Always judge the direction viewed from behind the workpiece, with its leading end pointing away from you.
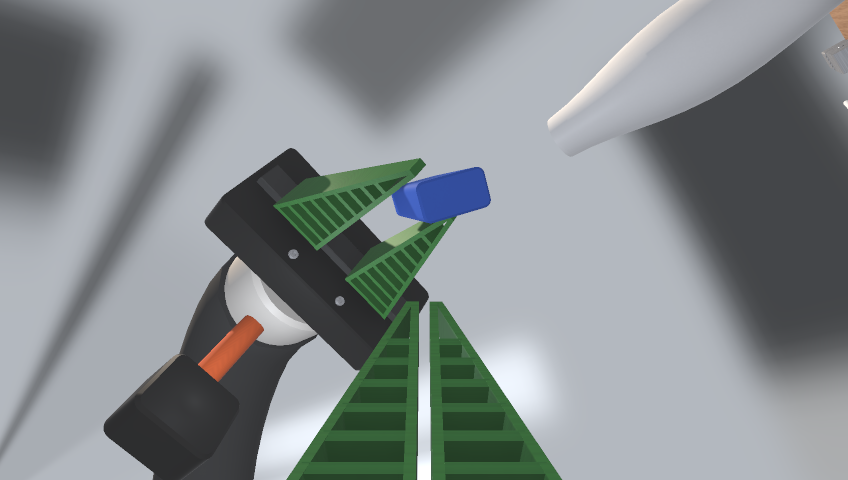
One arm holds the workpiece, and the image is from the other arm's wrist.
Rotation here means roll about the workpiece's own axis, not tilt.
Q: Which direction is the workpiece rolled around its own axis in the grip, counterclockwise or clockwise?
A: Counterclockwise

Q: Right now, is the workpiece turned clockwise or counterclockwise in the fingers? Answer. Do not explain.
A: Counterclockwise

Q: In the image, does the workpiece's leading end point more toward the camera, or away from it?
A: Toward
